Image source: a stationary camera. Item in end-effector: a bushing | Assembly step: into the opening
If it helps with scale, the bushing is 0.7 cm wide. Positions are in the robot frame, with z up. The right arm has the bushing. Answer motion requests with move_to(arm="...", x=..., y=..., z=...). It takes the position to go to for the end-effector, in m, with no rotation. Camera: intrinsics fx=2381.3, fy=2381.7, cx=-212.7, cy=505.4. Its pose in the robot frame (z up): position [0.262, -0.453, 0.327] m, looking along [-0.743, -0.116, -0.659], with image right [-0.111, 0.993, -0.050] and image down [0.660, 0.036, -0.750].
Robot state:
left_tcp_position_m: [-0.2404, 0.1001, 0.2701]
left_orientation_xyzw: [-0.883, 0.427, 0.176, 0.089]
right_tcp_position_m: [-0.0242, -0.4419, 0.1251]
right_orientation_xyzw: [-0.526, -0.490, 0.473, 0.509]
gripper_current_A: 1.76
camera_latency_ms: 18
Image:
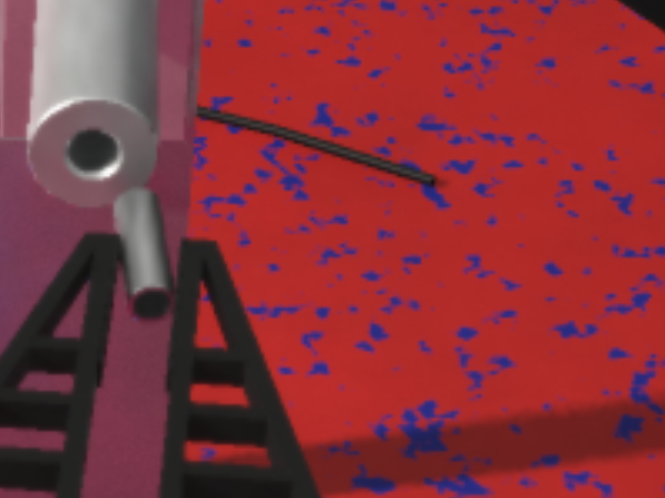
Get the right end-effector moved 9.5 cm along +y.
move_to(arm="right", x=-0.0242, y=-0.3469, z=0.1251)
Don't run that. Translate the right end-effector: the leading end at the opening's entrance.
move_to(arm="right", x=-0.0278, y=-0.4487, z=0.1319)
